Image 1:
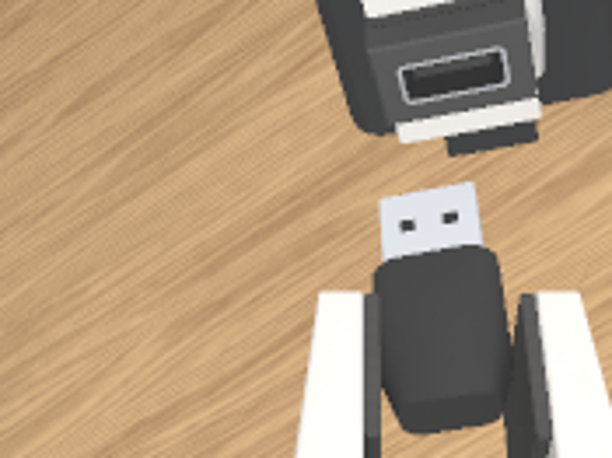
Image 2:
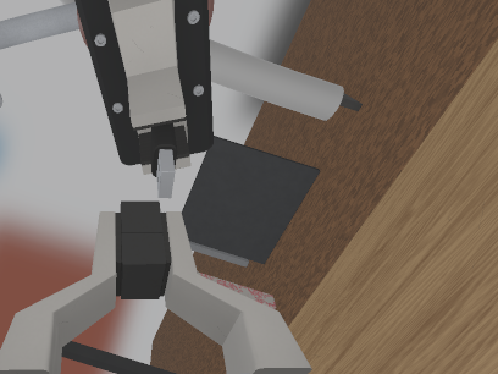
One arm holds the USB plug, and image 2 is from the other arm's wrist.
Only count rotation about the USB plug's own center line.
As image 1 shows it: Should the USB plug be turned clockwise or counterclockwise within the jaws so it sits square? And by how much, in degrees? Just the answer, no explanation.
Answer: 13° clockwise
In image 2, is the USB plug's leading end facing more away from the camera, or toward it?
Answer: toward
